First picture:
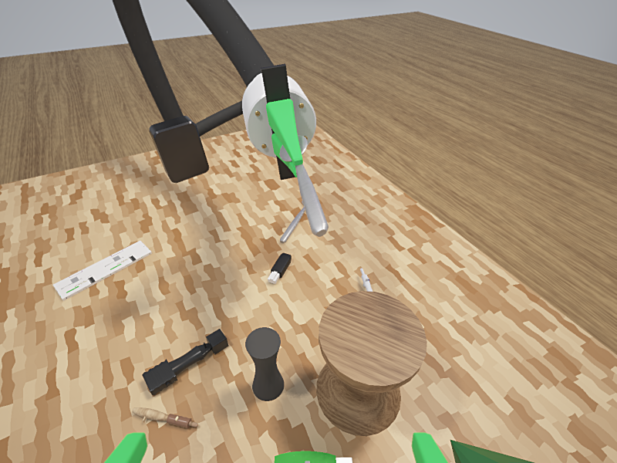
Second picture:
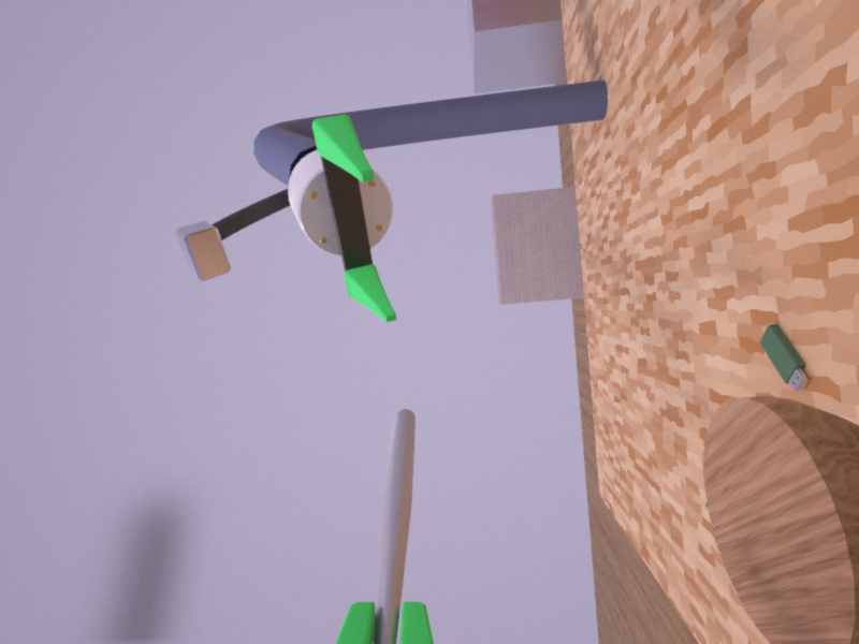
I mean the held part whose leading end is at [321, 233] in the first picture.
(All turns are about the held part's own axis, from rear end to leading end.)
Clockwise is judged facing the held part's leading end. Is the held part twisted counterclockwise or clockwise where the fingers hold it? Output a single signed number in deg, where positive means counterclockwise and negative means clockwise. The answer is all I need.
23
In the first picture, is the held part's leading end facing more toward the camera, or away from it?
Toward
